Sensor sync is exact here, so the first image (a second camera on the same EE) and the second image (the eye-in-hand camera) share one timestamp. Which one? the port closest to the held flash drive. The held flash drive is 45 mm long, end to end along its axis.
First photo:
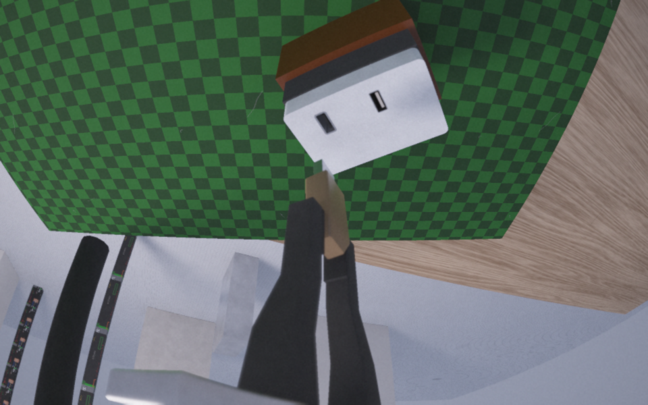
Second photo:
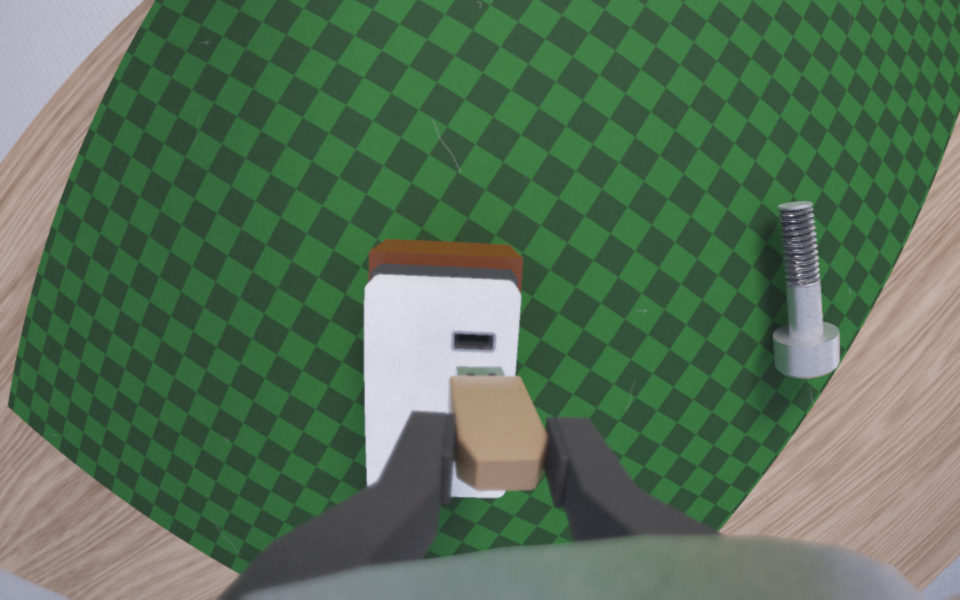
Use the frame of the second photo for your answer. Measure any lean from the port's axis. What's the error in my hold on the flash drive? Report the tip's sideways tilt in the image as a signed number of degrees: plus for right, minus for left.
-3.7°

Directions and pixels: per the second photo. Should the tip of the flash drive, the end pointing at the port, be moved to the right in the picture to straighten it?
Yes

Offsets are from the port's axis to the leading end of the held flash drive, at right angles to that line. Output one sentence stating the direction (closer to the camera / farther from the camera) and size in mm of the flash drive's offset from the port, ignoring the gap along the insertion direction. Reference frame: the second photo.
The flash drive is 1.5 mm closer to the camera.

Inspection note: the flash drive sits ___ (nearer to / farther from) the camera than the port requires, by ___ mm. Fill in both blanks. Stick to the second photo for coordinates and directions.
Nearer to, 1.5 mm

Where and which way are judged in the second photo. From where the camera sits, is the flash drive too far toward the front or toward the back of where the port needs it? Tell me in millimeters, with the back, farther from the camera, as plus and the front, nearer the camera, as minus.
-1.5 mm

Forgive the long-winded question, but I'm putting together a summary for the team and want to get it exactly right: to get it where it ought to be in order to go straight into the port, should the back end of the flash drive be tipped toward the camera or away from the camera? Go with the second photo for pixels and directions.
Toward

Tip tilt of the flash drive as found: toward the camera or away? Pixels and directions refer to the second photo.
As found, the tip is tilted 4.8° toward the camera.

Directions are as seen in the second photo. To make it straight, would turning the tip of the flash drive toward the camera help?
No
